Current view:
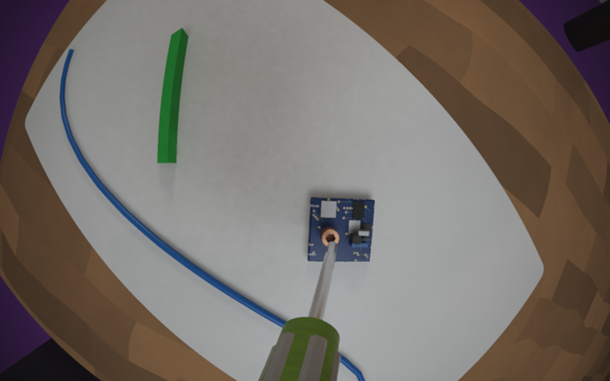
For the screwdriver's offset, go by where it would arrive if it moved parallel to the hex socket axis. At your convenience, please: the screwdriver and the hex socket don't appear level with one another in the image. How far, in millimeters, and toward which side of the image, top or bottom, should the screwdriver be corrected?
Toward the top, 2 mm

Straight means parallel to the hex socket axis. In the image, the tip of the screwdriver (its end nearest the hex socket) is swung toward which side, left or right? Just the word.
right

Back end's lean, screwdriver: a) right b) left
b

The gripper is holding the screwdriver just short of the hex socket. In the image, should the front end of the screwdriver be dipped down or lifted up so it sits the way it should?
down

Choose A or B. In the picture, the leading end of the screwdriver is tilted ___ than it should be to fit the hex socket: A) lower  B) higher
B
